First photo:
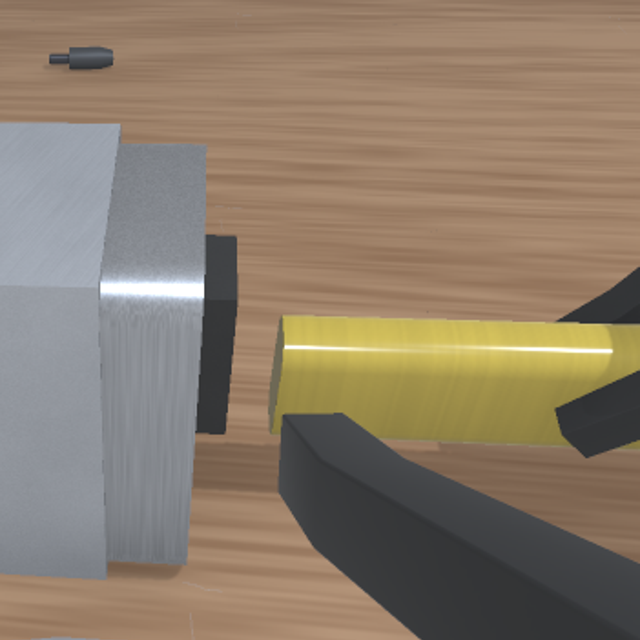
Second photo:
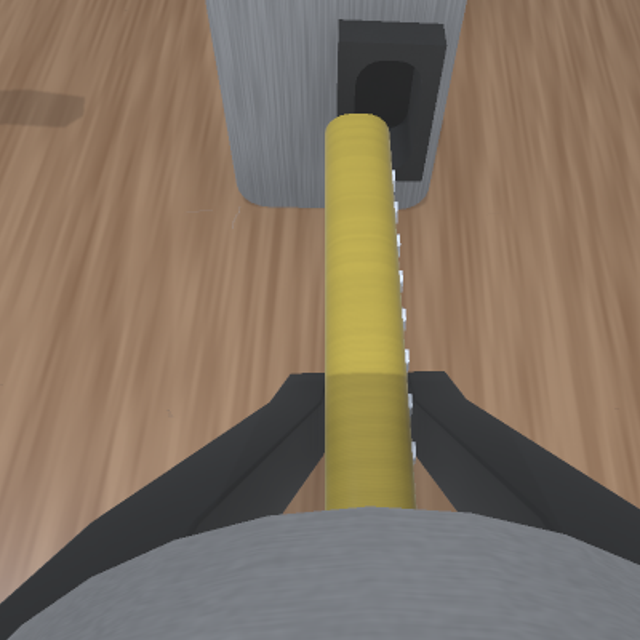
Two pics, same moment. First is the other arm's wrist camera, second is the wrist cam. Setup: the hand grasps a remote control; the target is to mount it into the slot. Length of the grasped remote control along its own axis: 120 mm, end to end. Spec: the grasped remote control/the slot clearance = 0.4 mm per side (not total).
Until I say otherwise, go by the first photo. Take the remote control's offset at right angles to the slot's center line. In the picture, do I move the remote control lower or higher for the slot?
Move it higher in the picture.
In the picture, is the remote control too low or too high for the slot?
It's too low in the picture.
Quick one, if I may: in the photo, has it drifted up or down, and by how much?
Down, 11.0 mm
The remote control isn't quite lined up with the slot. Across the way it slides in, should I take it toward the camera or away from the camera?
away
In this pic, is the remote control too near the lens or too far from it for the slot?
Too near
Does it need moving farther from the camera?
Yes.
